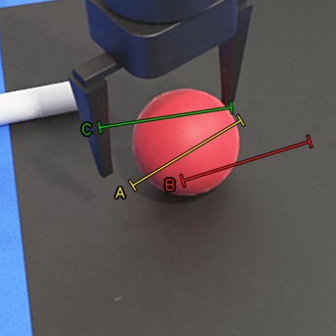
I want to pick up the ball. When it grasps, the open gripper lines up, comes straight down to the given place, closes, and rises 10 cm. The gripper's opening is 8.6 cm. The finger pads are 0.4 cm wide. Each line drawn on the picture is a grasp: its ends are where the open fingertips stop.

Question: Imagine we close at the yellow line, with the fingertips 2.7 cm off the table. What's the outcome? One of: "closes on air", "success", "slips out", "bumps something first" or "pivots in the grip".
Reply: success
